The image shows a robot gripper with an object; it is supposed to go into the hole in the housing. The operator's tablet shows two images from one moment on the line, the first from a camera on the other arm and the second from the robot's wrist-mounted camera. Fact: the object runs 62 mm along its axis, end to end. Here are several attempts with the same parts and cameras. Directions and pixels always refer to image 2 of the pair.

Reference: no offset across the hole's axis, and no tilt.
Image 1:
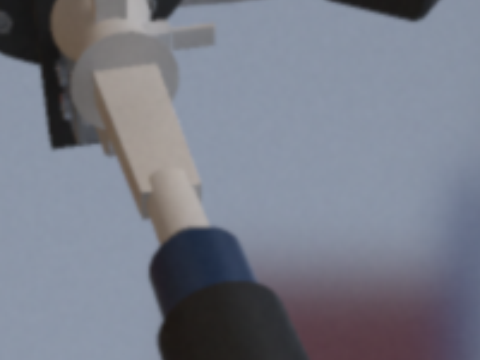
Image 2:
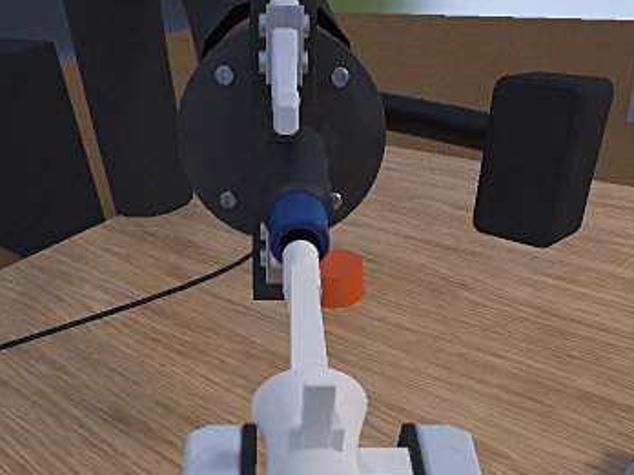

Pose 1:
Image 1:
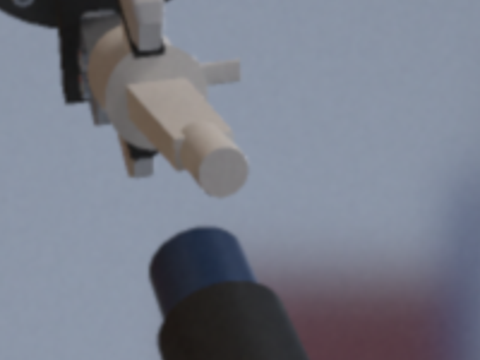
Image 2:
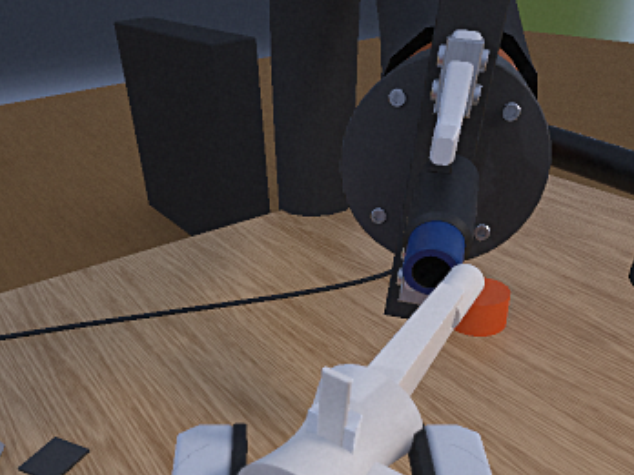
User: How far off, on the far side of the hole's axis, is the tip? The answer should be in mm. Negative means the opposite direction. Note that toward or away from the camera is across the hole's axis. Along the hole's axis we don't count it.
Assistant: -5.3

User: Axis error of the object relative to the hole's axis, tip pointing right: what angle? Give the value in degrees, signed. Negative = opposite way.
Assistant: 17

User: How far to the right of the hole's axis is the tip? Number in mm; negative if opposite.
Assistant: 7.0

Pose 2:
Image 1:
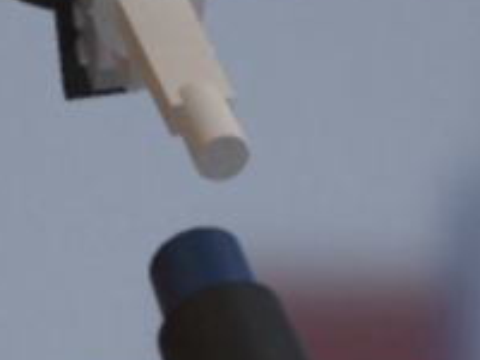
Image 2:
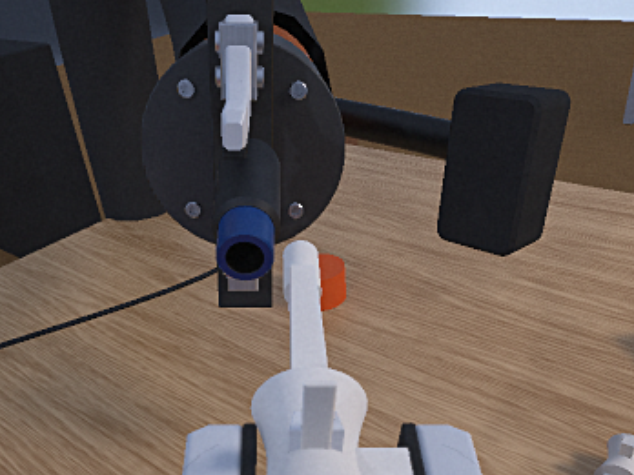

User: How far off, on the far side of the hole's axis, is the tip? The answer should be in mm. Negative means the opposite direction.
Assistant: -4.6

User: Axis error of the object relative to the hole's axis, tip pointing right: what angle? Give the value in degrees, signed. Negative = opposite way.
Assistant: 0

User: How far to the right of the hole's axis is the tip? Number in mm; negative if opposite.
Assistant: 11.1

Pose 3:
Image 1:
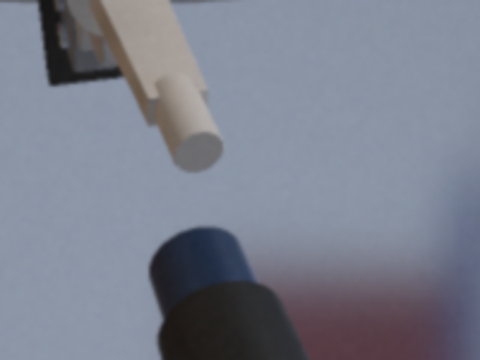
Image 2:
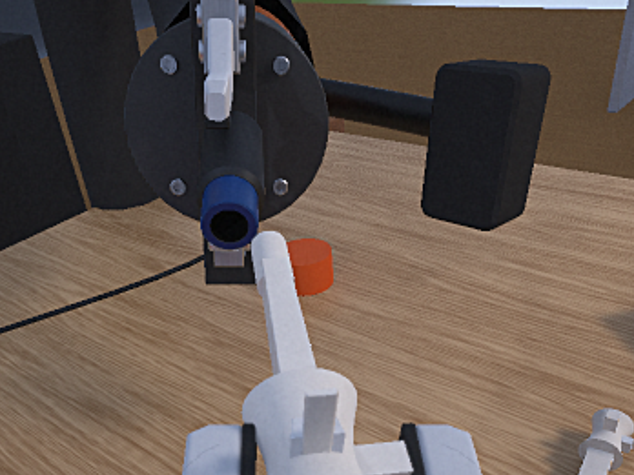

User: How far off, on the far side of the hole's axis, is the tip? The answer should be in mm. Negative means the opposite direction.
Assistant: -3.6

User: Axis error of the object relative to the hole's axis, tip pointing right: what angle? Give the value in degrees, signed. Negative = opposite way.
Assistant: -6

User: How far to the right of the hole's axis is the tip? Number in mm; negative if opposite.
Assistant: 7.7
